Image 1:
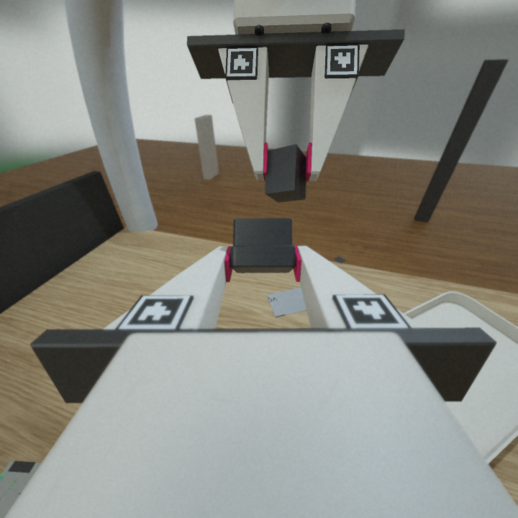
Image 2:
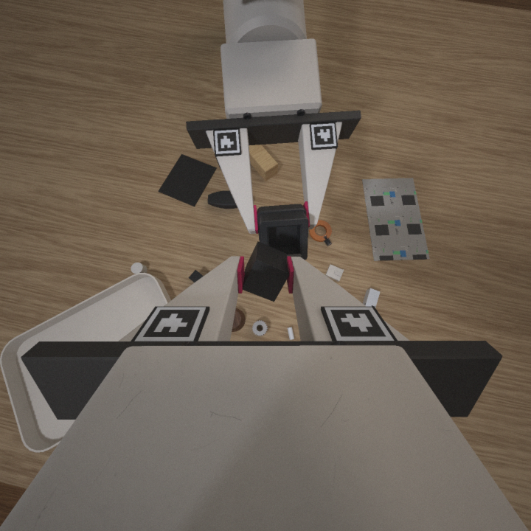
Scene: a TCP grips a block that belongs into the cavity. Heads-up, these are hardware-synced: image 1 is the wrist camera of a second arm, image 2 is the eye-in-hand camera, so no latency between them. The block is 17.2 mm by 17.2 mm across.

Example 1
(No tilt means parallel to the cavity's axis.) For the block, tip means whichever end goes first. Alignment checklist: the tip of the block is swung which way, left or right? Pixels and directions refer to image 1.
left
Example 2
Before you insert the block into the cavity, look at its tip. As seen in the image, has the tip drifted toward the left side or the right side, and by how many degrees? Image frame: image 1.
The left side, 3 degrees
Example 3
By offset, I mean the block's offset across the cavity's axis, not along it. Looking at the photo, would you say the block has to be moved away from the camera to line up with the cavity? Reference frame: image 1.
No
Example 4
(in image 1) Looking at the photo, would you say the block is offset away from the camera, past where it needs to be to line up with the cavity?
Yes
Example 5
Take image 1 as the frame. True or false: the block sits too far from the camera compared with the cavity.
True
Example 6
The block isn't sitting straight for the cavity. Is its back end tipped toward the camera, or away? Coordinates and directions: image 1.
Toward
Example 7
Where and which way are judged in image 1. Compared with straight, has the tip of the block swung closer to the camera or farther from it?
farther
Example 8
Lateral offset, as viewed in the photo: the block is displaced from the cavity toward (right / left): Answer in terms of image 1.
Right
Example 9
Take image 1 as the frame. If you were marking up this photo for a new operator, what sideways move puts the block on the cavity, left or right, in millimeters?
Left, 12.8 mm
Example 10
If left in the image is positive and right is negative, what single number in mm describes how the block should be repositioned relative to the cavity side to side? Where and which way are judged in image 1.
+12.8 mm
